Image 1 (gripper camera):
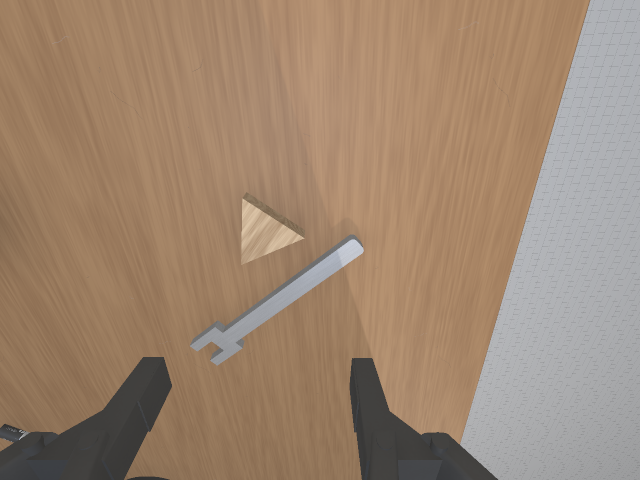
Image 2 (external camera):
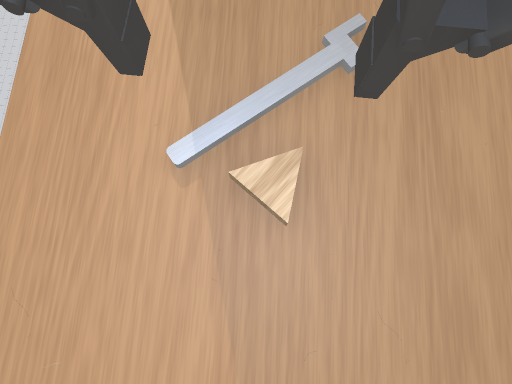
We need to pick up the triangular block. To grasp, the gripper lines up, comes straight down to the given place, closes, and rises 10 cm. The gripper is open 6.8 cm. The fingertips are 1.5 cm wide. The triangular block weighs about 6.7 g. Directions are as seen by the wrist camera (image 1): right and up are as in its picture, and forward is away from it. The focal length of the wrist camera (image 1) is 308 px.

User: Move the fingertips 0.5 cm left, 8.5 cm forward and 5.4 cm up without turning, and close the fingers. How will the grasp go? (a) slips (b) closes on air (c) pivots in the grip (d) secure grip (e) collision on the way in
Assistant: d

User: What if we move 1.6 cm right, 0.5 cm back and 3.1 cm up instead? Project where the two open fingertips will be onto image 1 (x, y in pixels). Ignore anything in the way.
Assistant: (207, 291) and (396, 293)

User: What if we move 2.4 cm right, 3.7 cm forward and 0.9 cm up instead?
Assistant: (253, 321) and (391, 322)

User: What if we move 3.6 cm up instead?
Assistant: (168, 275) and (350, 277)

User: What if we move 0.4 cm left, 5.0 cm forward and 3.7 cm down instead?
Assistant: (206, 400) and (334, 401)
